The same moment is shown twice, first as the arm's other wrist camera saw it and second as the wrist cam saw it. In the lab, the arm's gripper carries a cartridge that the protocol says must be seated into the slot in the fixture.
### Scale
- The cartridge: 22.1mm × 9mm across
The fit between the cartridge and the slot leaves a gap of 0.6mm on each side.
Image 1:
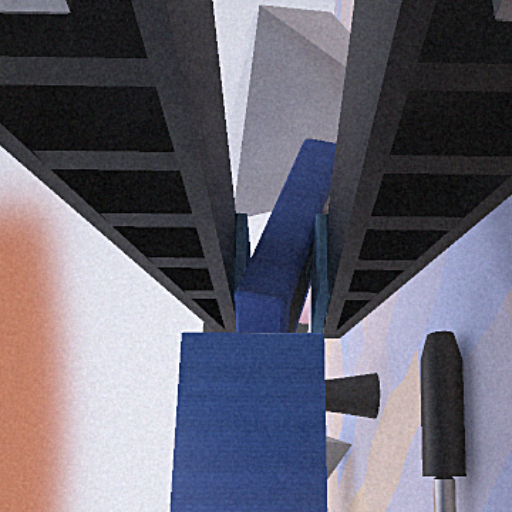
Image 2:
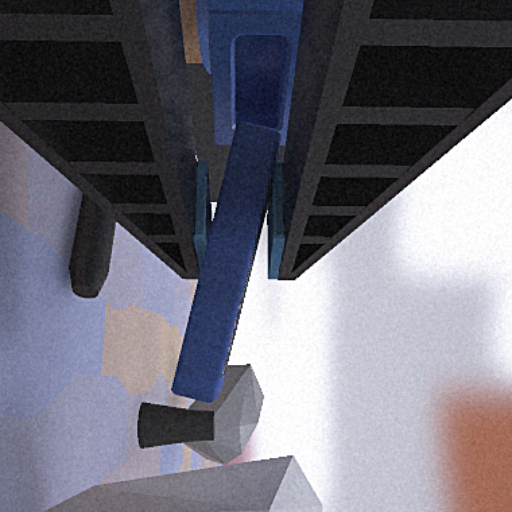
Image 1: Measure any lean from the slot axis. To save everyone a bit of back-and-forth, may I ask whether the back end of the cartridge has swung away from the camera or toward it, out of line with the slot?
Away
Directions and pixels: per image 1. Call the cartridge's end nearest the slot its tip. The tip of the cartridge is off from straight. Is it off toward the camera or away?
toward
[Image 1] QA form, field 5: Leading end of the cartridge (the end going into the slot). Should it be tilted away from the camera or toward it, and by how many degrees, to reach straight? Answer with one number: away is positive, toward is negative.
18°
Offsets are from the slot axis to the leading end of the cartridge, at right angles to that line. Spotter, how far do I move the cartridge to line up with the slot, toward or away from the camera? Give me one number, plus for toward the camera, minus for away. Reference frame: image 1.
+6.2 mm
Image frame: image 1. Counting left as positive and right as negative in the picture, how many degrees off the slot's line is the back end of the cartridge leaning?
-15°
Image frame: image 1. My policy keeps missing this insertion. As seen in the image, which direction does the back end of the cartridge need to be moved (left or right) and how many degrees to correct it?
Left, 15 degrees
